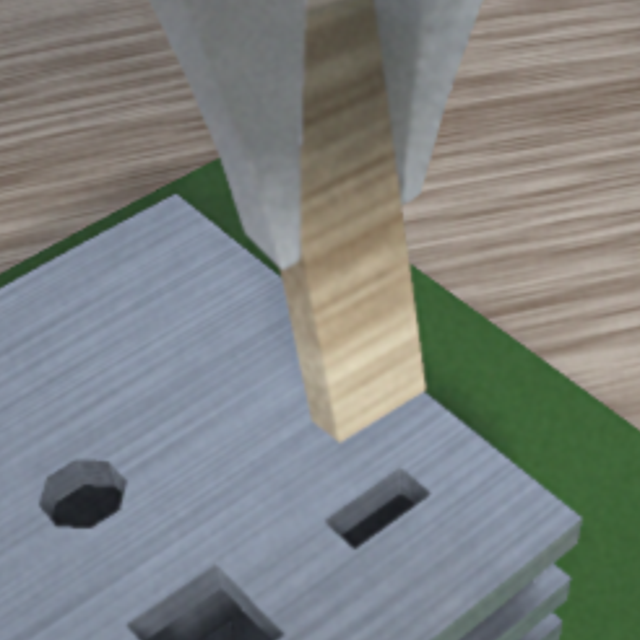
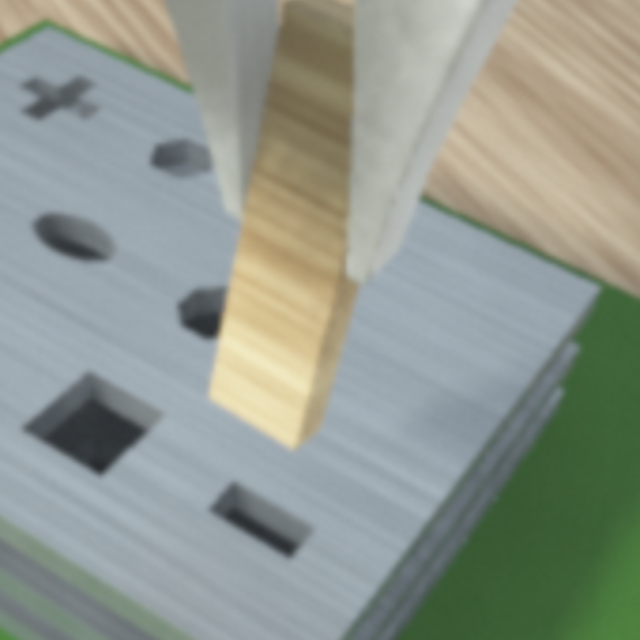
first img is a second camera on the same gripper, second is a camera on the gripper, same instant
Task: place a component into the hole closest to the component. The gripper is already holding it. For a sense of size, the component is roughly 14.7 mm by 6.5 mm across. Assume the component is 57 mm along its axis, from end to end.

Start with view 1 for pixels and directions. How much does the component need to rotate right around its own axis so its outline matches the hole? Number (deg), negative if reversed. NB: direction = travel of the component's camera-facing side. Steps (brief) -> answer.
Across its leading end, its midline runs from (327, 433) to (409, 383)
Matched to the hole, that would run from (329, 434) to (408, 382)
So it's rolled about 2° left
So: 2

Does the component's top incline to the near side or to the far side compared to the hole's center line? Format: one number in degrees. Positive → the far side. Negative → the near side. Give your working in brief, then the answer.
Leading end at (369, 407)
50 mm back along its center line: (312, 63)
If it were straight, that would be at (356, 91)
The difference has a component of 36.1 px to the far side
At about 4.91 px/mm, that's 36.1 / 4.91 = 7.4 mm
Its top leans asin(7.4 / 50) = 9° that way, so its leading end points to the near side
So: 9

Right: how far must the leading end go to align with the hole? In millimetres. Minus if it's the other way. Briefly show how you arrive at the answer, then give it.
Leading end at (369, 407), hole at (378, 507)
Gap along the axis ≈ 23.1 mm
Pushed straight in, it lands at (374, 511)
Its miss has a component of 4.4 px left
Scale that way ≈ 6.75 px/mm
Offset = 4.4 / 6.75 = 0.7 mm
So: 0.7

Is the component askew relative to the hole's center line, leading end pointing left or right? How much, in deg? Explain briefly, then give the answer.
Leading end at (369, 407)
50 mm back along its center line: (312, 63)
If it were straight, that would be at (356, 91)
The difference has a component of 44.7 px left
At about 9.3 px/mm, that's 44.7 / 9.3 = 4.8 mm
Its top leans asin(4.8 / 50) = 6° that way, so its leading end points right
So: 6° right

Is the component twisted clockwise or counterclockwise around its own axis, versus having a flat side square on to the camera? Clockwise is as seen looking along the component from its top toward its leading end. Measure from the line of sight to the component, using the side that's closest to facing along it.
Counterclockwise

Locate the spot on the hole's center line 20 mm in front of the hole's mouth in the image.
(374, 419)

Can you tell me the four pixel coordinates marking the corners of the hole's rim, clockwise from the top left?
(323, 521), (400, 466), (432, 493), (354, 550)

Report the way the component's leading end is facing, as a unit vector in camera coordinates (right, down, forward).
[0.11, 0.78, 0.61]

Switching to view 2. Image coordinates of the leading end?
(264, 415)

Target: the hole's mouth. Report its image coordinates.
(261, 519)

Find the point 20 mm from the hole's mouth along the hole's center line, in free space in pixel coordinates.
(268, 433)

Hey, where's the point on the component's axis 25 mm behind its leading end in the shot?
(298, 265)

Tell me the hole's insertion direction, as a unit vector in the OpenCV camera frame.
[-0.13, 0.69, 0.72]

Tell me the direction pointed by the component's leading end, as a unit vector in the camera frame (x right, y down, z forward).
[-0.23, 0.77, 0.60]

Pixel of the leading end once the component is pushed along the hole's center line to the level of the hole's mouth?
(255, 516)
